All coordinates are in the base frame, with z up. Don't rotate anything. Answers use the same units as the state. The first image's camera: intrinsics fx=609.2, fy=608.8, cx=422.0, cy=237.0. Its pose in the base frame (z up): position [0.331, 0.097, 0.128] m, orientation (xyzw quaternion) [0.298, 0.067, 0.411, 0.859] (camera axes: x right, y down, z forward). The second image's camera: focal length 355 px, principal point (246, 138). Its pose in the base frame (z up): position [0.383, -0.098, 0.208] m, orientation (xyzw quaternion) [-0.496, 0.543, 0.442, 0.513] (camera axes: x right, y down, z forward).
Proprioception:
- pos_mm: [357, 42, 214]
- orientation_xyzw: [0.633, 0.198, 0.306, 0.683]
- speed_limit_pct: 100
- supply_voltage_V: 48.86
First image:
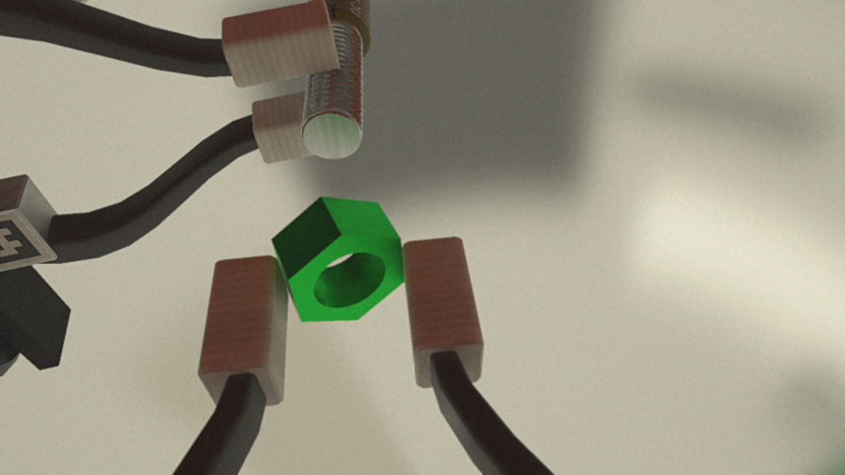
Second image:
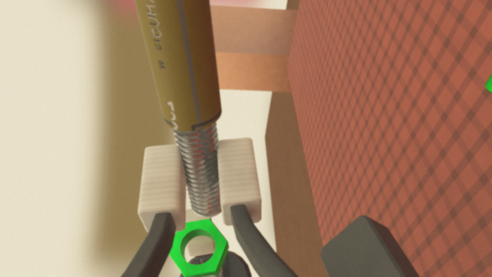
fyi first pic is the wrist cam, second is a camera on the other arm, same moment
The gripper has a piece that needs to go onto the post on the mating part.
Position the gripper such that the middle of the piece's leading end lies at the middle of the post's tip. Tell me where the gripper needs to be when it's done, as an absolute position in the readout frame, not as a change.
[373, 27, 210]
